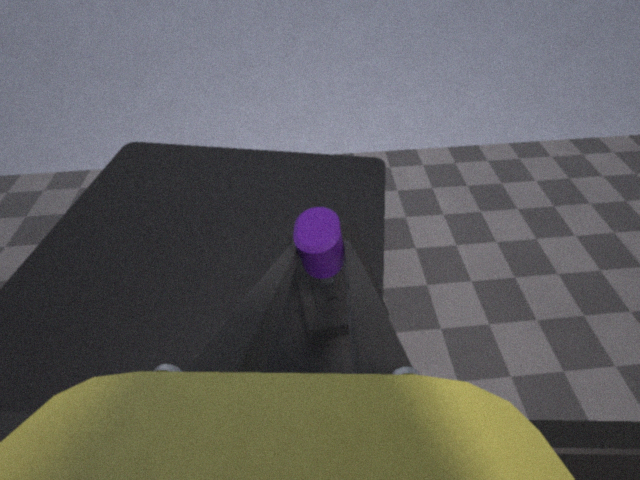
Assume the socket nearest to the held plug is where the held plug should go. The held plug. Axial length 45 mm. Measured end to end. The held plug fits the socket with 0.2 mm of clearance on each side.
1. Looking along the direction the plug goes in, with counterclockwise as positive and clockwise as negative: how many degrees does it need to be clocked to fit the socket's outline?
14.0°

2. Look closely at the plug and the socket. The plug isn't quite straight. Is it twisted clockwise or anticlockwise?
clockwise

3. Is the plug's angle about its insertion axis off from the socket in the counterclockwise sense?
No.

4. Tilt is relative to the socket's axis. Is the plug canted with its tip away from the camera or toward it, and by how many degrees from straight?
Tip away from the camera, 2.7°

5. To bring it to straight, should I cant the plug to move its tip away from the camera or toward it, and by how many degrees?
Tip toward the camera, 2.7°

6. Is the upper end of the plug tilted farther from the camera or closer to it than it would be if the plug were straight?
closer

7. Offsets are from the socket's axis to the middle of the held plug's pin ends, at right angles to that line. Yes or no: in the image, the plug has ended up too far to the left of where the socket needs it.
Yes

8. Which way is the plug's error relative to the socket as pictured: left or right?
Left

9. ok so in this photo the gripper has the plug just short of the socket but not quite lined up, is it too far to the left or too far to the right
too far to the left

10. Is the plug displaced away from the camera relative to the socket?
No

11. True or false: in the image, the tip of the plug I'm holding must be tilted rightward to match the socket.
False

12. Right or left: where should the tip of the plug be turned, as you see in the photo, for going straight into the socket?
left

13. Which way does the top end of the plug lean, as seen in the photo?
Left
